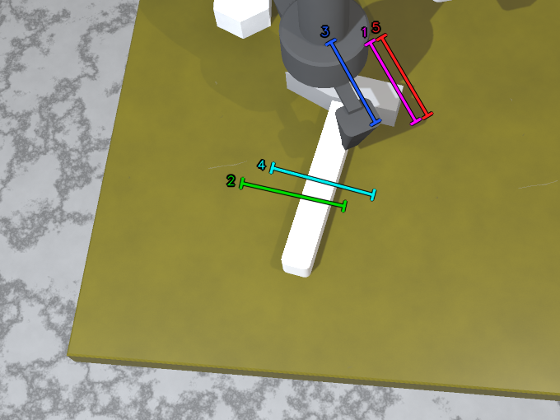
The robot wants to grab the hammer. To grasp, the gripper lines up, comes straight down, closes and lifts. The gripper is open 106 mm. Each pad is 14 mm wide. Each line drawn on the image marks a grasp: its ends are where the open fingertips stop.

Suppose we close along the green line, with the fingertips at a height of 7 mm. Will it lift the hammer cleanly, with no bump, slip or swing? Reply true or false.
false
